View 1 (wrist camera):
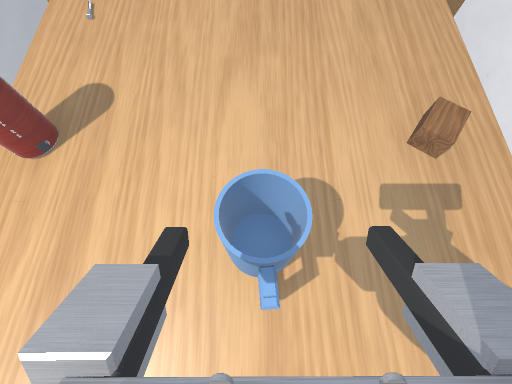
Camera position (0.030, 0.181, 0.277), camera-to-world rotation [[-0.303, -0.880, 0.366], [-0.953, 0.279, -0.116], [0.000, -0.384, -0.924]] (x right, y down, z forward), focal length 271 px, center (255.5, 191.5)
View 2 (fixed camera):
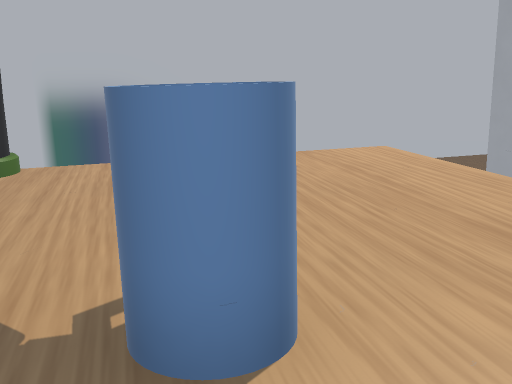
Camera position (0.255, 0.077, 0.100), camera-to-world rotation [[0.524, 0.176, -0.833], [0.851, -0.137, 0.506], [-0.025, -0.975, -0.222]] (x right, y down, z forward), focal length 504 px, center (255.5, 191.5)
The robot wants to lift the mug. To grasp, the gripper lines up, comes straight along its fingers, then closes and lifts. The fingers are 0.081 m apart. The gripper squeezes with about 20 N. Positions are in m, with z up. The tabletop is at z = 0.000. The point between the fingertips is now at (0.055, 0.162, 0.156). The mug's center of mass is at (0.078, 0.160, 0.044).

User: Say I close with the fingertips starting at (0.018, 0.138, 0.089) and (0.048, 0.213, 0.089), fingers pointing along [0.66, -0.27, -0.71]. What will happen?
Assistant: It slips out of the fingers as they lift.
